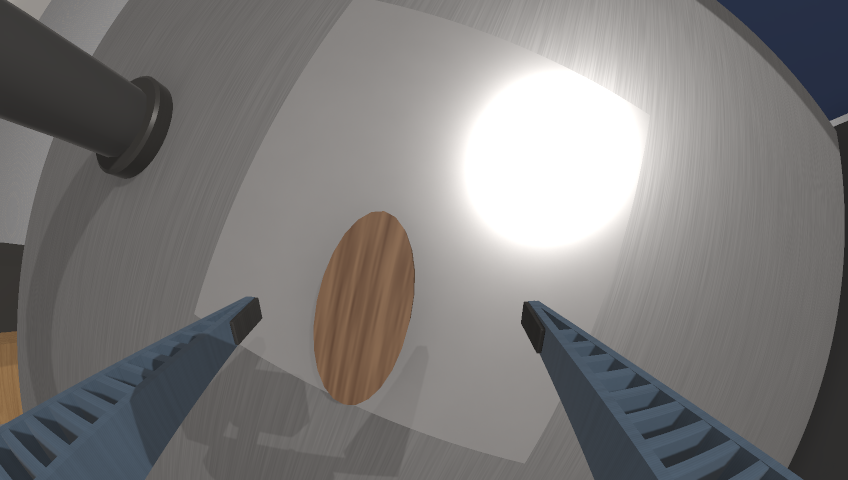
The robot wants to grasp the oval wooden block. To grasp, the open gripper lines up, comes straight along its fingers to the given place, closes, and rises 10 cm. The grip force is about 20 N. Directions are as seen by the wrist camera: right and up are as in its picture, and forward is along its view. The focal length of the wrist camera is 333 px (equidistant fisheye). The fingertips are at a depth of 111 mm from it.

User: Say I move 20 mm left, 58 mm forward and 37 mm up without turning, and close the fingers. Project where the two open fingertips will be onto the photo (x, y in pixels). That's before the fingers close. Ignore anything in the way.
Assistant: (276, 218) and (451, 217)

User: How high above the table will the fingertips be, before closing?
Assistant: 28 mm

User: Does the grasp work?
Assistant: No

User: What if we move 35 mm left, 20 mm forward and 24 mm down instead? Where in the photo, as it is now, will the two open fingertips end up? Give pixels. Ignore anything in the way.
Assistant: (221, 343) and (422, 359)

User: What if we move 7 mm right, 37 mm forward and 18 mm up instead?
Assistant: (310, 255) and (515, 255)
